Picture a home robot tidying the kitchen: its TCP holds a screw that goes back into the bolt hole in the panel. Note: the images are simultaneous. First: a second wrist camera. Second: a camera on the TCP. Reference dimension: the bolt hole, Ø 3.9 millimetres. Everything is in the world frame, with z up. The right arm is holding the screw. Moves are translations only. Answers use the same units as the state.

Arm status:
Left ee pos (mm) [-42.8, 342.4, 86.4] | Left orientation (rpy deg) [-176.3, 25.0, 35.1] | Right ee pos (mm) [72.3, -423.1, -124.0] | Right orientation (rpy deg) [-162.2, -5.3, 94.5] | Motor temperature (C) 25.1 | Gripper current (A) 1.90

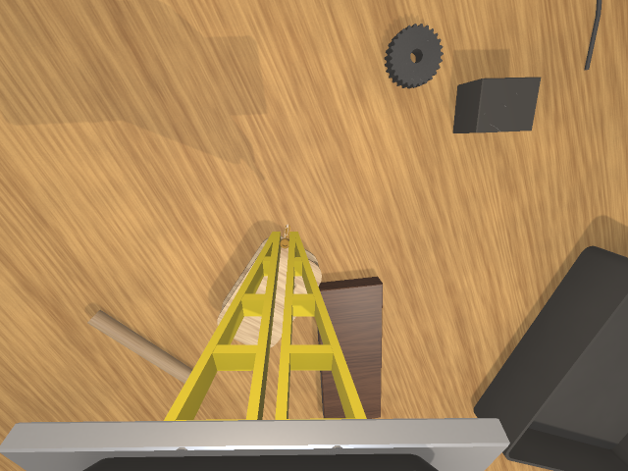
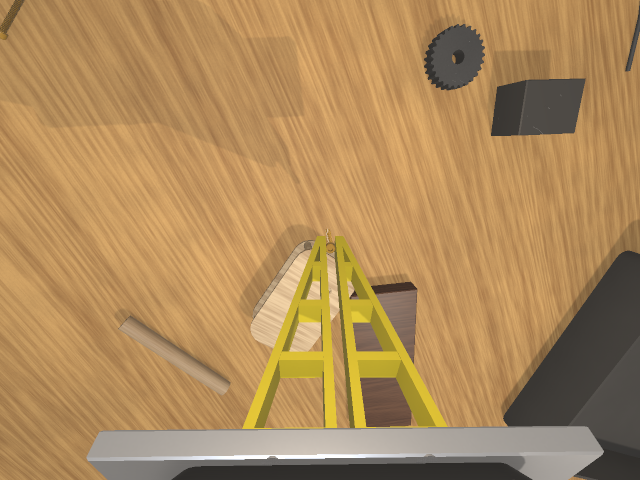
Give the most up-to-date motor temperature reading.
25.1 C
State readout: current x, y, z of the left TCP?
[-42.8, 342.4, 86.4]
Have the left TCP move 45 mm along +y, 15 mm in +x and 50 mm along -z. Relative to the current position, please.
[15.0, 45.0, -50.0]
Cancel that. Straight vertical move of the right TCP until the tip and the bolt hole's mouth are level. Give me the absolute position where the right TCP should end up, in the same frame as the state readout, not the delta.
[72.3, -423.1, -140.1]
